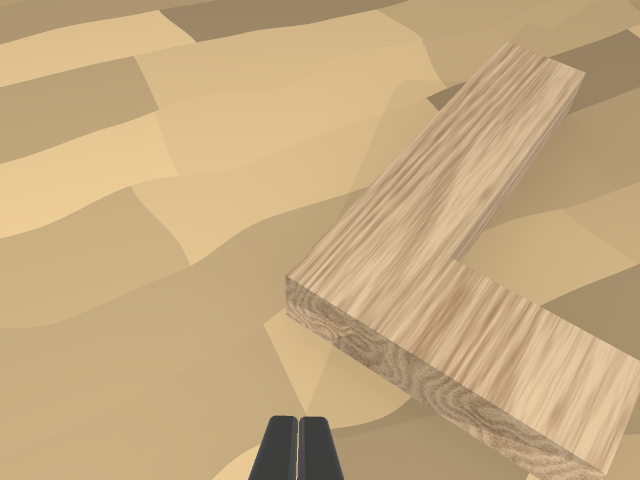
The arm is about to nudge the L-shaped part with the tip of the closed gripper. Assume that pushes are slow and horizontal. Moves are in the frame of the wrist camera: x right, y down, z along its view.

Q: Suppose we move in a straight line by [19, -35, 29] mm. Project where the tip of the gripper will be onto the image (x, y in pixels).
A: [381, 255]

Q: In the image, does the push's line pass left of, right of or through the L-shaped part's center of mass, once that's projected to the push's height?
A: Left of it

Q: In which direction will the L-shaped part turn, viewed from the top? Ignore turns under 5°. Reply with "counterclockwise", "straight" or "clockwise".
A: clockwise

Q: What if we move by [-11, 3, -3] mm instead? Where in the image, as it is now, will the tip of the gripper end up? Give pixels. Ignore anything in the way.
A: [236, 465]

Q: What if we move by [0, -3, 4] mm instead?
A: [298, 420]
